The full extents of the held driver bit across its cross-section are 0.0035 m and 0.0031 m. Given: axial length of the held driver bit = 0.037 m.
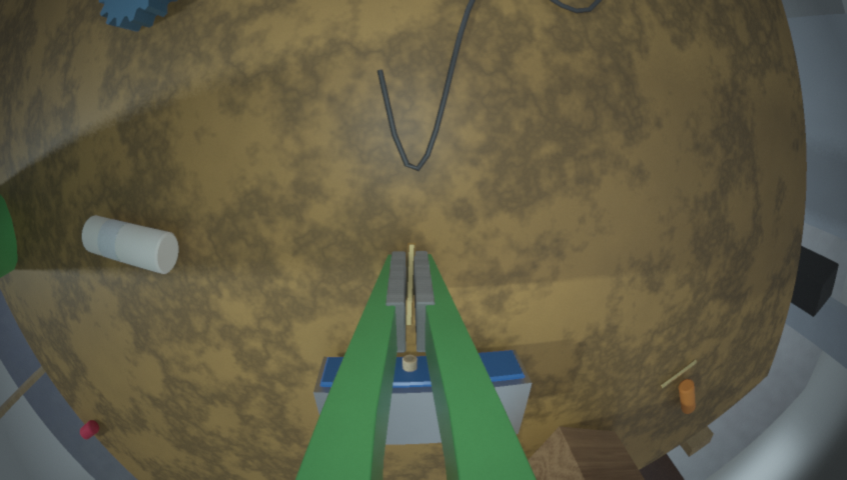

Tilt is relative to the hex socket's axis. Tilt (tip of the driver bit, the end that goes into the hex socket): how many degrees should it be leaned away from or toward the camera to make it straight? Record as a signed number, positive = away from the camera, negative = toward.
4.6°
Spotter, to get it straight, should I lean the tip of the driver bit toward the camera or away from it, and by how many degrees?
Away from the camera, 4.6°
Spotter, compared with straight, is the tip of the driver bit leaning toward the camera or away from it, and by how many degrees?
Toward the camera, 4.6°
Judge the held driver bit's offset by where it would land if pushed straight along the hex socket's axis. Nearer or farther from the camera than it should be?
farther
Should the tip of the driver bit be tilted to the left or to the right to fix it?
The tip should be tilted to the right.
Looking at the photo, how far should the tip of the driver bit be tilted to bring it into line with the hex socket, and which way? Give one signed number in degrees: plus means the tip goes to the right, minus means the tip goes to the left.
2.7°
